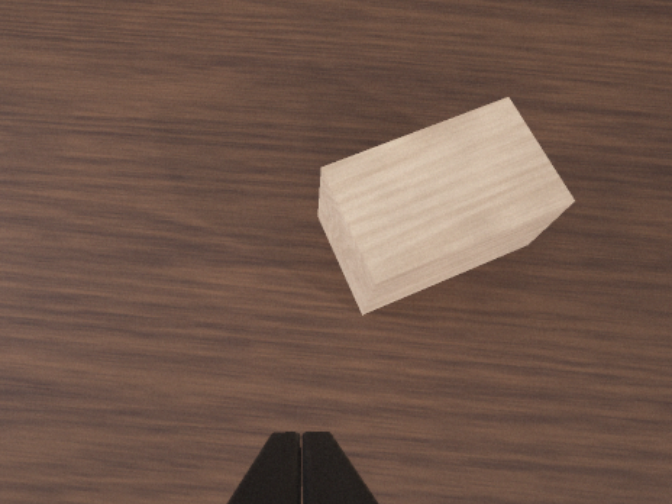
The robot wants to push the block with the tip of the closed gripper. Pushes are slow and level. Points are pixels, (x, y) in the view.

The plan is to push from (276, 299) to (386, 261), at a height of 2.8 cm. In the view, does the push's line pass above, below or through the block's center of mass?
Below it

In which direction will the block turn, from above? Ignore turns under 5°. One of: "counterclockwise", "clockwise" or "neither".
counterclockwise
